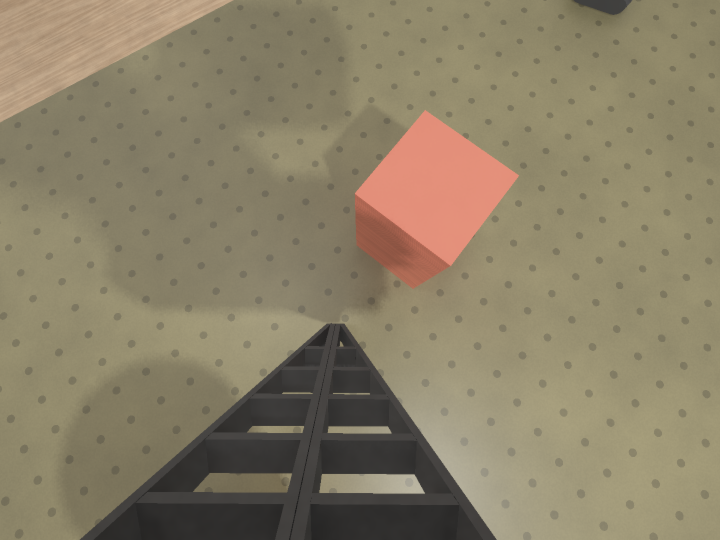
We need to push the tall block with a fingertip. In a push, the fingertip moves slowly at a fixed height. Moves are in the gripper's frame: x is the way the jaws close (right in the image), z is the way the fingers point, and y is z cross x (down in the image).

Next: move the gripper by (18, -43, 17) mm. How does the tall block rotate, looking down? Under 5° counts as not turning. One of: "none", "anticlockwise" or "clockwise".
clockwise

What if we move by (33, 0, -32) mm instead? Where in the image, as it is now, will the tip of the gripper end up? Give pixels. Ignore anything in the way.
(428, 370)
